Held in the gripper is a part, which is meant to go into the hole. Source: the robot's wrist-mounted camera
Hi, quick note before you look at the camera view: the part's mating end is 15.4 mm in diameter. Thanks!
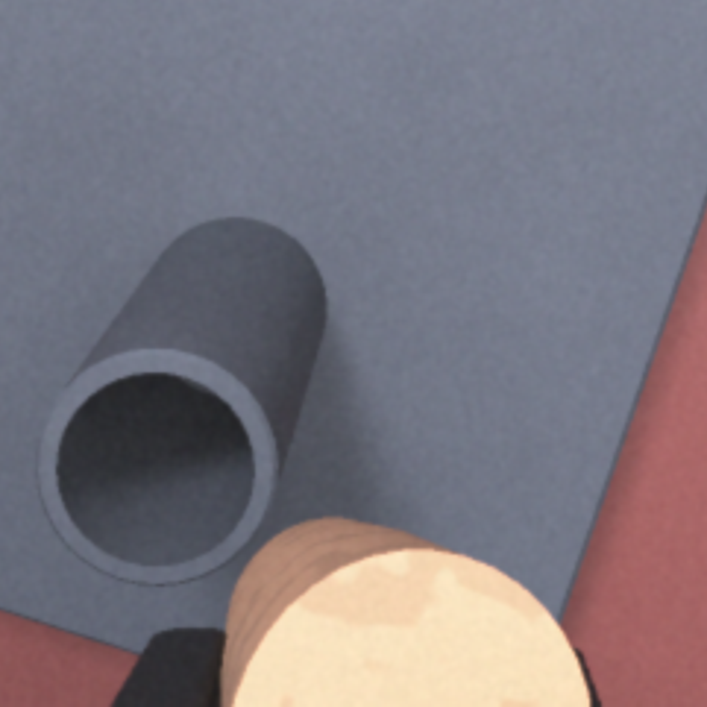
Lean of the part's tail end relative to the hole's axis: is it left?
no
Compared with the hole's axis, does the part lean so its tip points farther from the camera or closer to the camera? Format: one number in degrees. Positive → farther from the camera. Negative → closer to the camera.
21
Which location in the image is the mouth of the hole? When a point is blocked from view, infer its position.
[155, 469]
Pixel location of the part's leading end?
[328, 625]
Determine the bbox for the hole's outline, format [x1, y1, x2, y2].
[56, 372, 254, 566]
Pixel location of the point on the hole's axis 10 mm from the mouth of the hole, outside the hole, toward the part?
[128, 523]
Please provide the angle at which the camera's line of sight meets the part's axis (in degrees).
9
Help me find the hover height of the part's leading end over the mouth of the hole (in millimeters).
22.0
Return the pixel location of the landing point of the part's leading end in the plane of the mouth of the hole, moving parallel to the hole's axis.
[353, 490]
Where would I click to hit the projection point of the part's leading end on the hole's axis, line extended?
[90, 601]
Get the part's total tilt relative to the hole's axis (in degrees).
22
